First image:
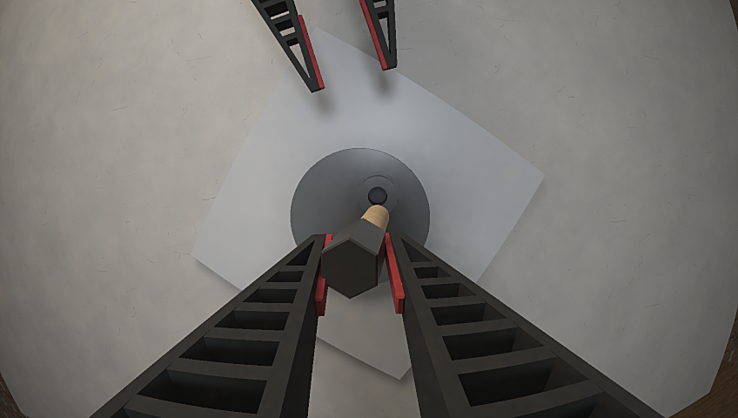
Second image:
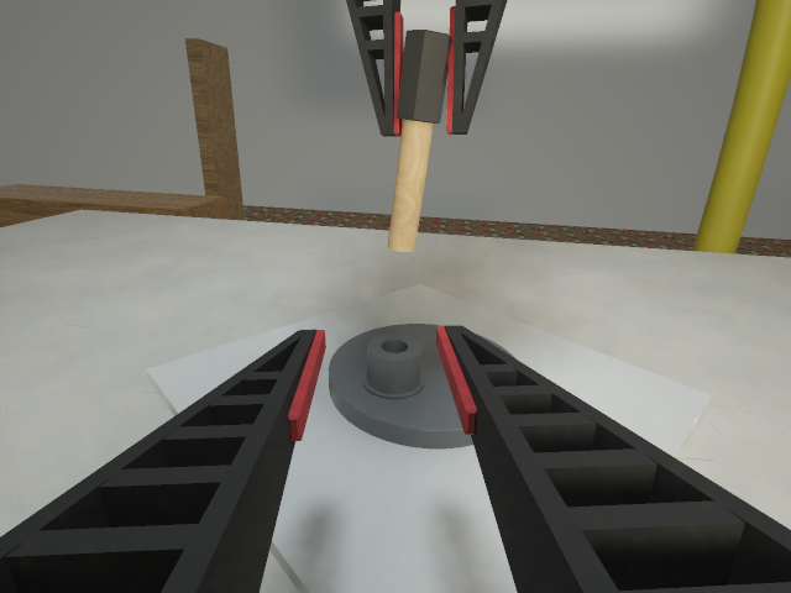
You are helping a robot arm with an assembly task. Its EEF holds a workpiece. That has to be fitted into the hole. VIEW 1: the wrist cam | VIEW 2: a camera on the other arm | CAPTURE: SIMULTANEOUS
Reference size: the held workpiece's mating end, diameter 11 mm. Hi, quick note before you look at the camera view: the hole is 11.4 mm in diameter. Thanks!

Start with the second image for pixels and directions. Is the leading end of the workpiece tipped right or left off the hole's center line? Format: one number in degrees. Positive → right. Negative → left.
-5

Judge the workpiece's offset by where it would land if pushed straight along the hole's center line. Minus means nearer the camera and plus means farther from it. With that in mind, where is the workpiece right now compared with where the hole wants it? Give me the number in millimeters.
+4.5 mm

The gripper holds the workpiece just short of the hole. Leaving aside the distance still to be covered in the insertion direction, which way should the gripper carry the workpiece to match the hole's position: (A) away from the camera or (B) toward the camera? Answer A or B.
B

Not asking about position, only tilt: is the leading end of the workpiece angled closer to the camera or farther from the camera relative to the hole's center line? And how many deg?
1° farther

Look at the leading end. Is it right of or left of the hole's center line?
right

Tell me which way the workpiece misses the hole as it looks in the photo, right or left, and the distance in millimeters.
Right, 1.2 millimeters
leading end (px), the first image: [377, 216]
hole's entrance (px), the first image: [377, 196]
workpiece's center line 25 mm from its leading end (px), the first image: [371, 228]
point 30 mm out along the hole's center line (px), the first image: [377, 203]
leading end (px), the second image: [401, 247]
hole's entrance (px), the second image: [394, 346]
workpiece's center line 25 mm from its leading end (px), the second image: [409, 184]
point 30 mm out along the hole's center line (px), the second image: [397, 280]
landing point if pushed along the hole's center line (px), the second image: [397, 341]
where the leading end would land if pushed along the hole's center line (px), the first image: [377, 204]
